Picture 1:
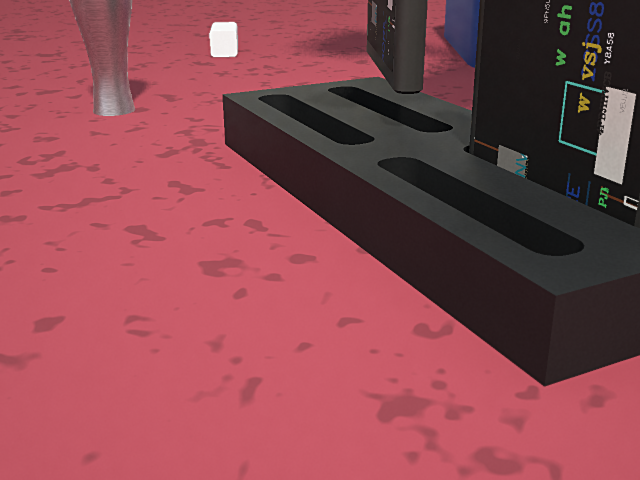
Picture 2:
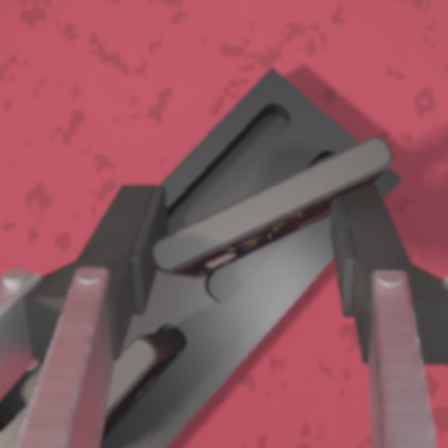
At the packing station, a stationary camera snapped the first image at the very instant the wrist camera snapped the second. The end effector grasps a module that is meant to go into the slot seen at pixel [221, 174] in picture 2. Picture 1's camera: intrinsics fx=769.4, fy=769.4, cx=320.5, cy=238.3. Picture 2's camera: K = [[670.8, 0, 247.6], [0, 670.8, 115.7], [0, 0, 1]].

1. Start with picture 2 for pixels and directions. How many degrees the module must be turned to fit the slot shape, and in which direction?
22° counterclockwise
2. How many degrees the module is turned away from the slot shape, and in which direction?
22° clockwise
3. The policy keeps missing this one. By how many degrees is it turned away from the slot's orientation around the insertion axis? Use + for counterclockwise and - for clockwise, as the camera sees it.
-22°
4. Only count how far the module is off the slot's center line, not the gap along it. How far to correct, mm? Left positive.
18.2 mm
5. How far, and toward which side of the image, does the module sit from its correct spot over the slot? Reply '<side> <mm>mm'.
right 18.2mm
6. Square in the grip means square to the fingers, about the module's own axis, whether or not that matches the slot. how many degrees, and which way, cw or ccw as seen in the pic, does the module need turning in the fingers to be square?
26° cw
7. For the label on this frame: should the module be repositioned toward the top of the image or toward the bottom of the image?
Top
